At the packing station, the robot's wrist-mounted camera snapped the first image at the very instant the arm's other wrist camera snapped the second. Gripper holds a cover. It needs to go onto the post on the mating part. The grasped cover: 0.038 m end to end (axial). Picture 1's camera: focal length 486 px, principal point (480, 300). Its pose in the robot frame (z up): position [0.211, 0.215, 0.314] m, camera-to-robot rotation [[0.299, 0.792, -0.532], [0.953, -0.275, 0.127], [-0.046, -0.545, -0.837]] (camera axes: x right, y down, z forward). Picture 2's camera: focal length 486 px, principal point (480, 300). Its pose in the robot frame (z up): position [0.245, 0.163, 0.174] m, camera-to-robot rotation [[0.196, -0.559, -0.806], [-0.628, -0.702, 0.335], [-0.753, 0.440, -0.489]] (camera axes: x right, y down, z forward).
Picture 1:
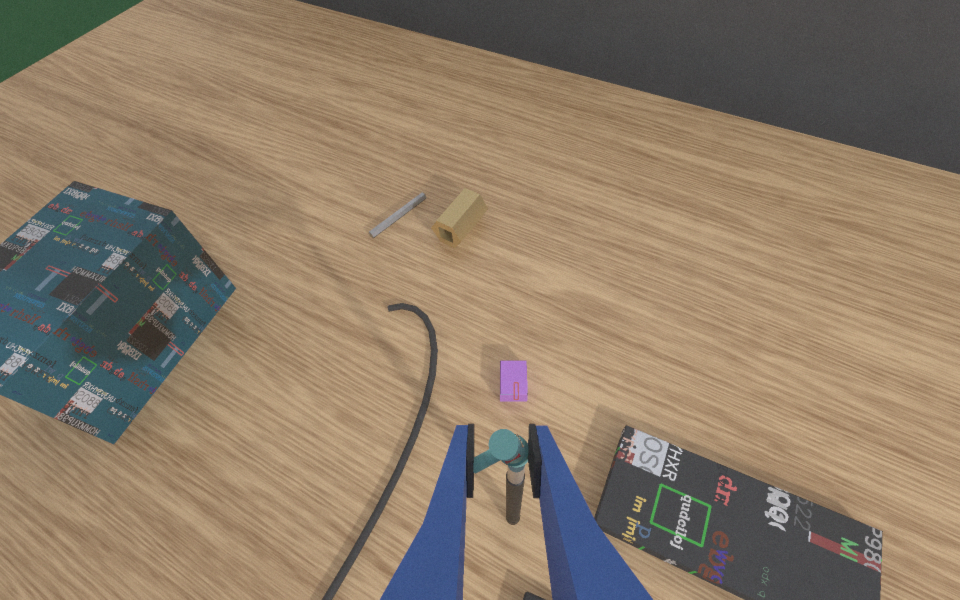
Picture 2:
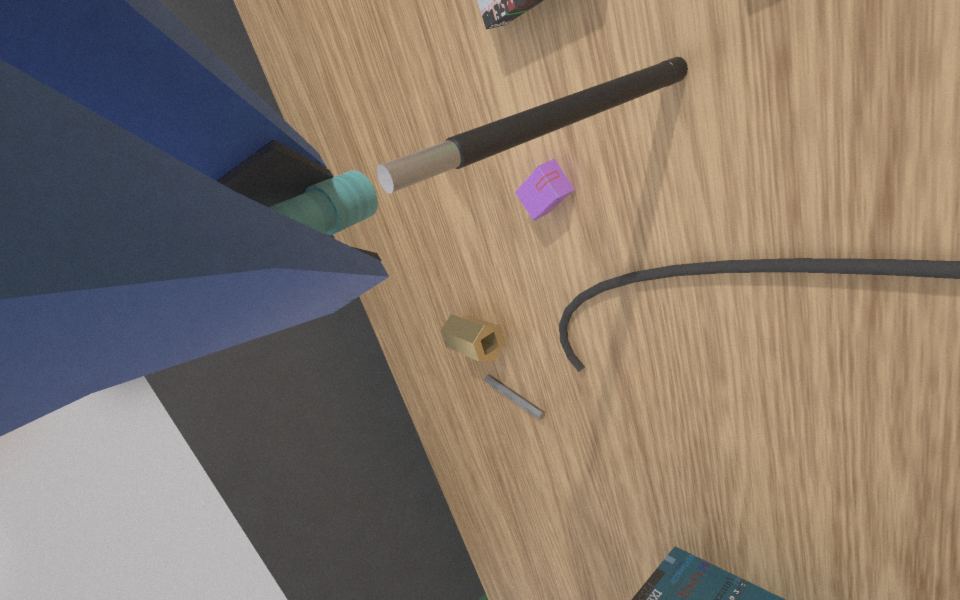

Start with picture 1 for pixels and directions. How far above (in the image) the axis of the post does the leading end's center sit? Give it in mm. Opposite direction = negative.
+2.7

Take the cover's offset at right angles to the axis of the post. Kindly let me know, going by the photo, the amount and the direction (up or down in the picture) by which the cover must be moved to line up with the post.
Down, 2.7 mm

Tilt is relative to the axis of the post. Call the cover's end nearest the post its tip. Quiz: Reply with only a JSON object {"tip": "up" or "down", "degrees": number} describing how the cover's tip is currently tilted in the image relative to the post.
{"tip": "up", "degrees": 12}

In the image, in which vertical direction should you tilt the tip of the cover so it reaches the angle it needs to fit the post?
Down

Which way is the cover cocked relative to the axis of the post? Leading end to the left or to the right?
right

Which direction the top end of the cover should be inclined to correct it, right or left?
It should be inclined to the right.

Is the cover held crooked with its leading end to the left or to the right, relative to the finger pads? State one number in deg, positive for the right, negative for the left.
+10
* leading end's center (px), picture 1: (516, 451)
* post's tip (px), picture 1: (516, 463)
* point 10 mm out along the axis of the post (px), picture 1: (516, 456)
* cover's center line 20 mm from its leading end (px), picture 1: (510, 448)
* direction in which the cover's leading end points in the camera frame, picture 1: [0.17, 0.35, 0.92]
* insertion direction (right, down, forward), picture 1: [0.05, 0.55, 0.84]
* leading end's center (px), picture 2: (361, 193)
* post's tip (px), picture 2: (385, 179)
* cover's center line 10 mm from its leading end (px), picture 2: (327, 208)
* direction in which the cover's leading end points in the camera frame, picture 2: [0.58, -0.47, 0.67]
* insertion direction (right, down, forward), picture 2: [0.75, -0.44, 0.49]
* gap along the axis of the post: 5.8 mm
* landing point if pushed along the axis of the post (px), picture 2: (382, 185)
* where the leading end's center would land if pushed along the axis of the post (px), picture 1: (515, 456)

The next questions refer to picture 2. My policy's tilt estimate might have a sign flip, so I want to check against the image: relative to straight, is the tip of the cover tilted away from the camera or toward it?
The tip is tilted away from the camera.
